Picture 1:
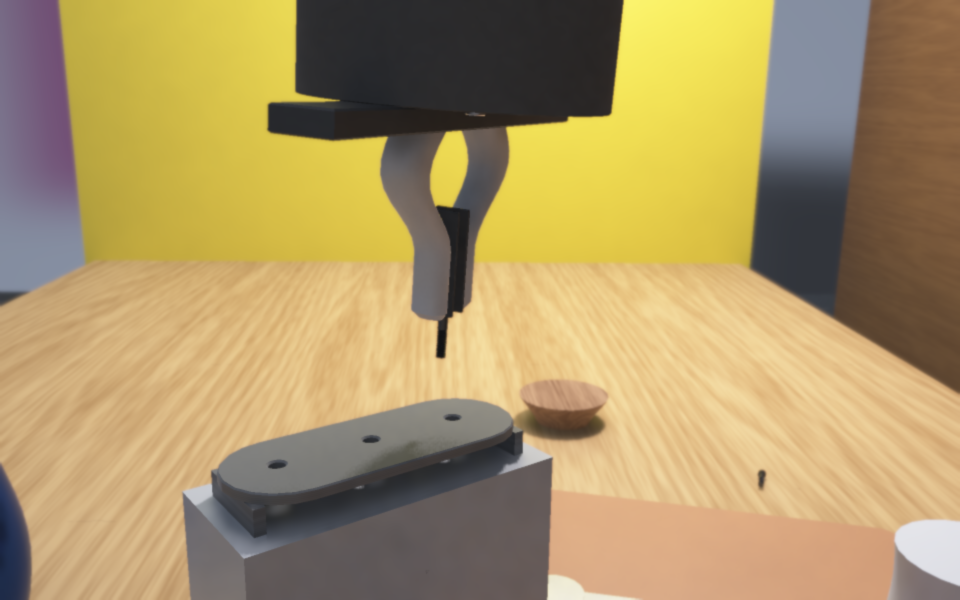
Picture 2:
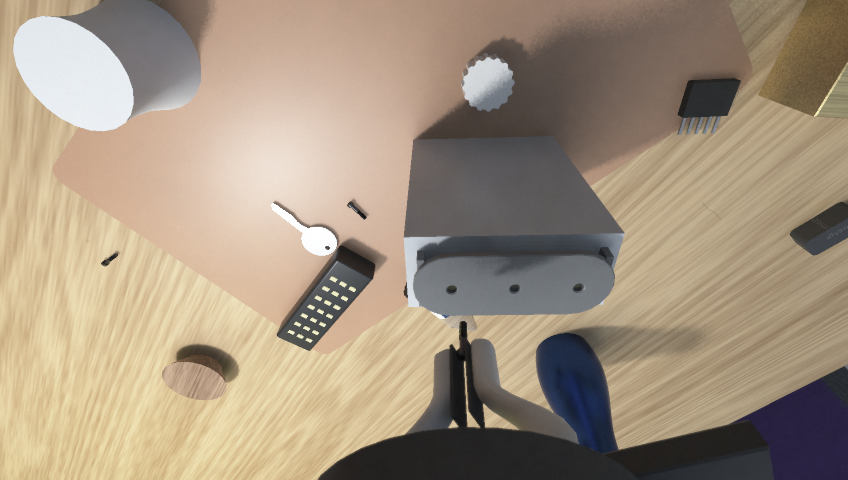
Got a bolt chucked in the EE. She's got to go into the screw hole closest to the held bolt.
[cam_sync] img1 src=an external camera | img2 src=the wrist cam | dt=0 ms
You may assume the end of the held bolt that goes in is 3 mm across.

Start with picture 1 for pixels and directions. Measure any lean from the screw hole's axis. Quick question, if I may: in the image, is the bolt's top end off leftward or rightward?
It is off 4° rightward.

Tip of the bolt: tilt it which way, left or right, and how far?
4° to the right

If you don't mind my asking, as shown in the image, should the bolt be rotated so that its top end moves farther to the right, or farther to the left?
Its top end should move 4° farther to the left.

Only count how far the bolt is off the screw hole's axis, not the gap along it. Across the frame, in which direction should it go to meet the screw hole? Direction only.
right

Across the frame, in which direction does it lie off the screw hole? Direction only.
left

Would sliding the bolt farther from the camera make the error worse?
No

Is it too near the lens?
Yes
